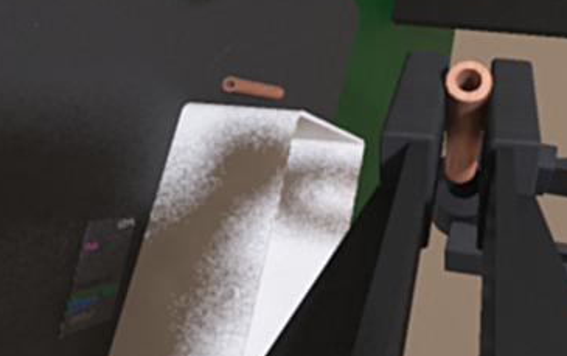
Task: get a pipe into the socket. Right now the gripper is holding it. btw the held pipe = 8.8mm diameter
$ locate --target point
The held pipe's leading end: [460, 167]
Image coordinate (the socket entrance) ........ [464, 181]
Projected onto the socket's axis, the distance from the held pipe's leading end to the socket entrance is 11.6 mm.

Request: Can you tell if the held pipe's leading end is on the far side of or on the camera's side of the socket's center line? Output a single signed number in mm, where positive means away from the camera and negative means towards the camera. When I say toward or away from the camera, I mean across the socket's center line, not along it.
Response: 0
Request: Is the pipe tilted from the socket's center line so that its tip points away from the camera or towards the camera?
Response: Away
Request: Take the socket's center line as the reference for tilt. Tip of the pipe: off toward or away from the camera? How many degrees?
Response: Away, 7°
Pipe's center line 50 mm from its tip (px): [467, 97]
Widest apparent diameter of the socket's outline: 37 px
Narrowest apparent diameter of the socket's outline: 34 px
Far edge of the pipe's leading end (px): [461, 152]
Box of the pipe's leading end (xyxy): [444, 152, 475, 182]
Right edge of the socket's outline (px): [482, 182]
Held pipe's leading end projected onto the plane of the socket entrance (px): [459, 182]
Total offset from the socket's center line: 2 mm
